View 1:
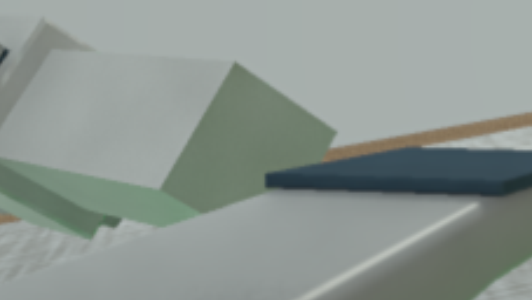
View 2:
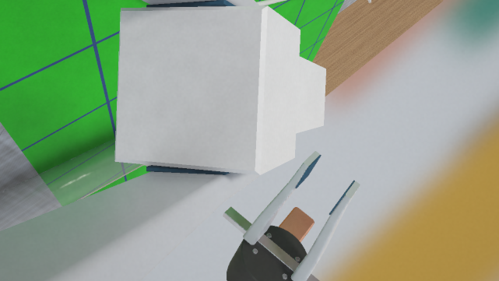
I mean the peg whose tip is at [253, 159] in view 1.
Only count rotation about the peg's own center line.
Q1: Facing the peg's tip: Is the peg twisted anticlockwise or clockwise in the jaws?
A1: Anticlockwise
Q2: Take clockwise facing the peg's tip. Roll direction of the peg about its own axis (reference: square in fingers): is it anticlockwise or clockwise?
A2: Anticlockwise
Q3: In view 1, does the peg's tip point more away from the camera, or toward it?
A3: Toward
